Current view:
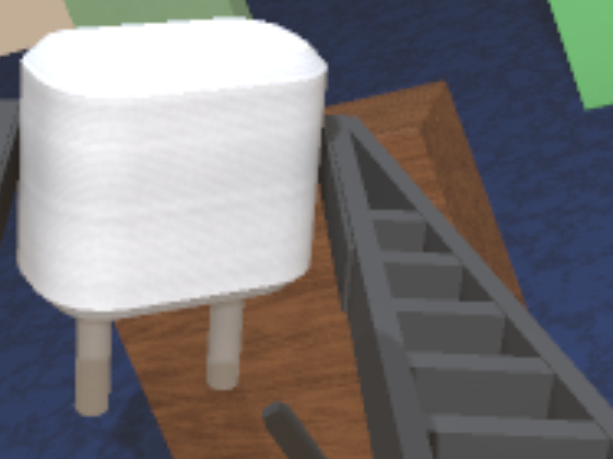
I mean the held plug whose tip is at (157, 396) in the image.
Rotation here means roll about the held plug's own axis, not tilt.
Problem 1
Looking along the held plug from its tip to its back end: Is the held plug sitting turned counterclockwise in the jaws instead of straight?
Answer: No
